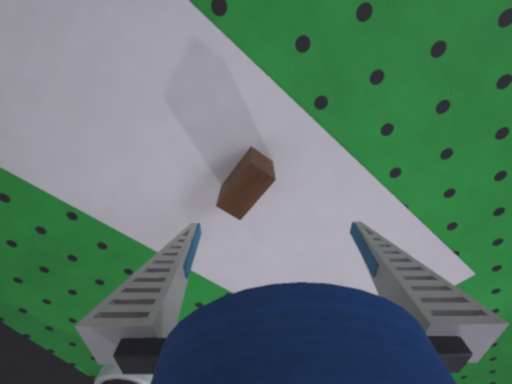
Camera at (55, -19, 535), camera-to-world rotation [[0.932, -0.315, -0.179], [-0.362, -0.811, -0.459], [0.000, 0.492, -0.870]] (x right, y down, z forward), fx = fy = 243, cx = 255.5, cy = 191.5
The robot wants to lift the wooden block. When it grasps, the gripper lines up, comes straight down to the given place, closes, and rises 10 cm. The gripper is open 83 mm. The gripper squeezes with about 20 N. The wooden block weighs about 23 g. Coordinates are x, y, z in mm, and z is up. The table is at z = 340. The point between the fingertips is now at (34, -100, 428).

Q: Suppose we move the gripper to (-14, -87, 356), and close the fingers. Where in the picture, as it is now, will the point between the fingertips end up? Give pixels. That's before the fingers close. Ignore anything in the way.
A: (208, 178)

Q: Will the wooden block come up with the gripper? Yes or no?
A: No
